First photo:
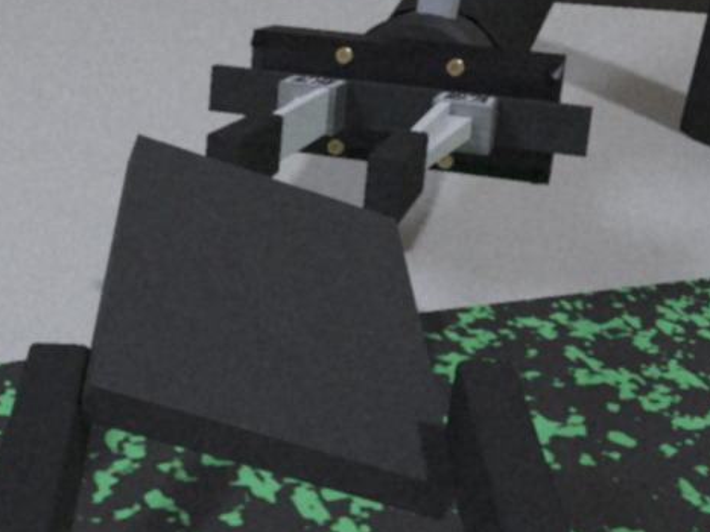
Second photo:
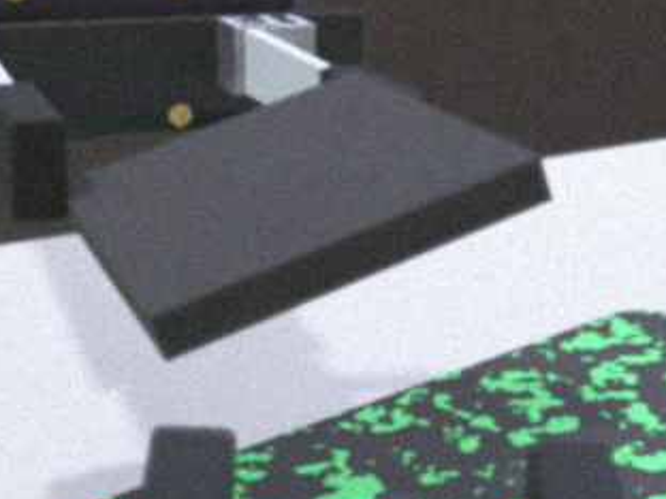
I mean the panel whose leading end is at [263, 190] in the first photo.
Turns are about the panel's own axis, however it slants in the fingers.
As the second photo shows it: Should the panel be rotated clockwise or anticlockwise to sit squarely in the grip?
Clockwise
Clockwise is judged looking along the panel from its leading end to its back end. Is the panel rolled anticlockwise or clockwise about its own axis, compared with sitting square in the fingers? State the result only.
Anticlockwise
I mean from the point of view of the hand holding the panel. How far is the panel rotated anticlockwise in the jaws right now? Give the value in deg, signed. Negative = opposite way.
-18
